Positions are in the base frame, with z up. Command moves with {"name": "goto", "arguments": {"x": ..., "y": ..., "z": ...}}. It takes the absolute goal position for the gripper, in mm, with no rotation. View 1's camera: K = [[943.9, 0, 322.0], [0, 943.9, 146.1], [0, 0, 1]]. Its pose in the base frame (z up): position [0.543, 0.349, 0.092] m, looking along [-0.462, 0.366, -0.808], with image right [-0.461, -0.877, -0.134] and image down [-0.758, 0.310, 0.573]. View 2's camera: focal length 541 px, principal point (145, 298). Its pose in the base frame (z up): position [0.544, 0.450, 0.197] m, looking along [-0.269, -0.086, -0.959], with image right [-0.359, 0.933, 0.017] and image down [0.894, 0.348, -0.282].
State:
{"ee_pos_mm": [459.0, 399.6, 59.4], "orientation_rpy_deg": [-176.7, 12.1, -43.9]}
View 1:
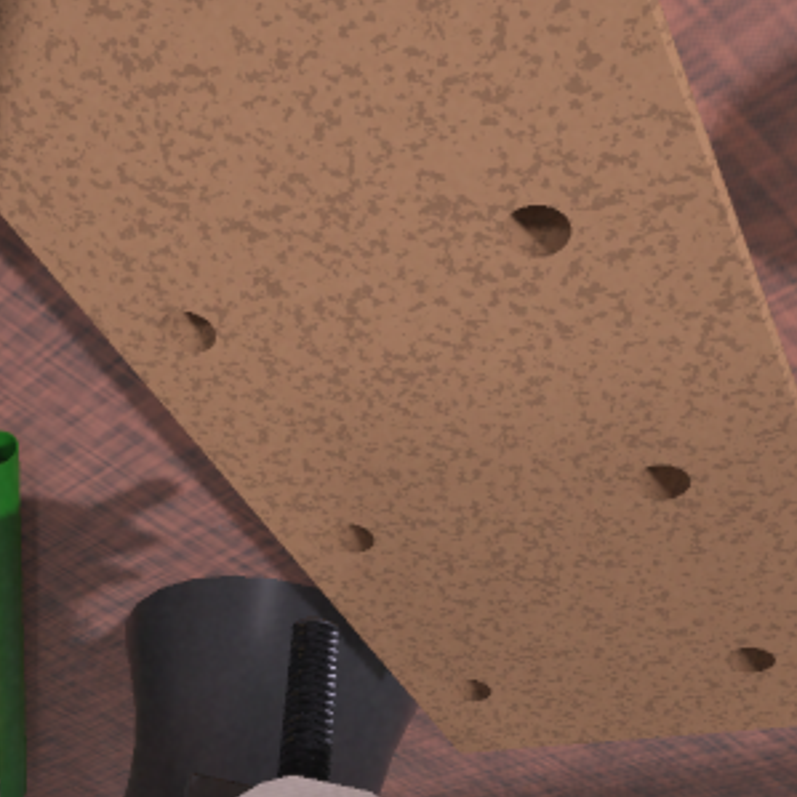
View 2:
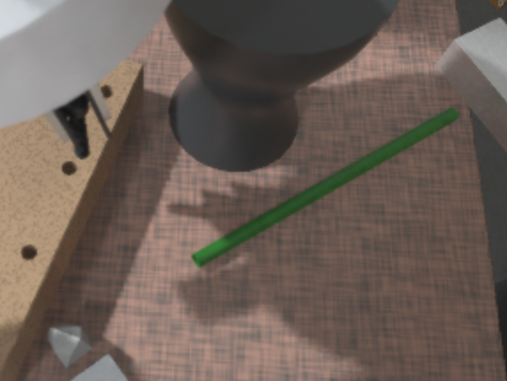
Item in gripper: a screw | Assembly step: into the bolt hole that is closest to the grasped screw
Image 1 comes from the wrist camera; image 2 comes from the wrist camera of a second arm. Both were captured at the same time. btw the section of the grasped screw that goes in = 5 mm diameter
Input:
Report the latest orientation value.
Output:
[-176.7, 12.1, -43.9]
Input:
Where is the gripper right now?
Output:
[459.0, 399.6, 59.4]
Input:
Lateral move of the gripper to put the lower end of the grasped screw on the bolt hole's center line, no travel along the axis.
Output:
{"name": "goto", "arguments": {"x": 461.9, "y": 395.3, "z": 59.4}}
